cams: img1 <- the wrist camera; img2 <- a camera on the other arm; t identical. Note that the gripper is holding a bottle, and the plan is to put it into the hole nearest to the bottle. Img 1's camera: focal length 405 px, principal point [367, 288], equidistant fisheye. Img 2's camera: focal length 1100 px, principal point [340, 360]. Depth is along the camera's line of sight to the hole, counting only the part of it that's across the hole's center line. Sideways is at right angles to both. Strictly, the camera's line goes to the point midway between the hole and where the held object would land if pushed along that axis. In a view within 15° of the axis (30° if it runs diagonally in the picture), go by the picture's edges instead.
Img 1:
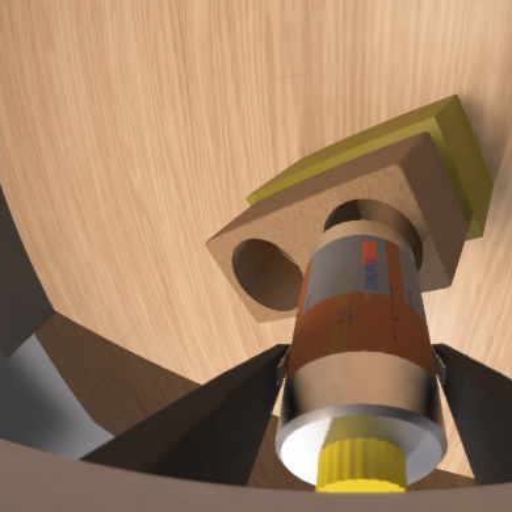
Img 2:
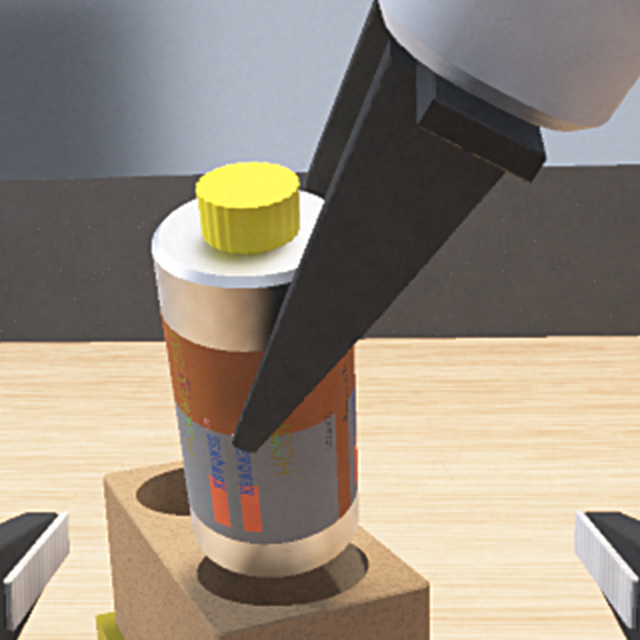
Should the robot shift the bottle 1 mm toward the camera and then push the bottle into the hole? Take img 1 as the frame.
Not yet. Tilt the bottle's tail end 17.8° left and 10.9° away from the camera, pivoting on its leading end. Then make that move, and slide it straight in.

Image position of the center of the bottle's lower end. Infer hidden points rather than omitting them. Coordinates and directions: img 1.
[361, 265]

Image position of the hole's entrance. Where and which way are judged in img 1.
[371, 247]

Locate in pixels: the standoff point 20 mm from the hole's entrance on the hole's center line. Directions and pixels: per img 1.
[356, 269]

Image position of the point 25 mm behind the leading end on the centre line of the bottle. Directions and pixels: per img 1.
[361, 299]

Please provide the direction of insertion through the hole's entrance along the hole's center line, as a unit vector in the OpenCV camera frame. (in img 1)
[0.34, -0.57, 0.74]

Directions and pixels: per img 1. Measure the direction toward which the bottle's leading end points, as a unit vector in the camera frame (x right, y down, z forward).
[-0.01, -0.60, 0.80]

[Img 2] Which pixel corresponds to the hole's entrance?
[283, 566]

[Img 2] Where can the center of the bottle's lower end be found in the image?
[276, 520]

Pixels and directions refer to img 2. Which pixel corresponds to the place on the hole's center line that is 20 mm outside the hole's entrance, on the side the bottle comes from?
[280, 503]

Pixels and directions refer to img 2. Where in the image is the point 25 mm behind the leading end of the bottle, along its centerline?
[271, 456]

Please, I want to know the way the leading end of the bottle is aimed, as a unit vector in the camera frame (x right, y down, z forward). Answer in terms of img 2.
[0.03, 0.82, 0.58]

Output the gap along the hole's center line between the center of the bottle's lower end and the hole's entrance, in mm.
15 mm

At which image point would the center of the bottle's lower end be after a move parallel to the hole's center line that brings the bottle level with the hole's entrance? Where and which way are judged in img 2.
[278, 566]

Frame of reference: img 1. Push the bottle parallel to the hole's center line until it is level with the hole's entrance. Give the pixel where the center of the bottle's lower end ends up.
[371, 249]

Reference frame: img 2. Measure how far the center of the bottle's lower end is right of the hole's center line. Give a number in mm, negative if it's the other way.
-1

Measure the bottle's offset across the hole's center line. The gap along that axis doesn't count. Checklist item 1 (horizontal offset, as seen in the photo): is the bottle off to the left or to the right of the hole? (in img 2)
Left
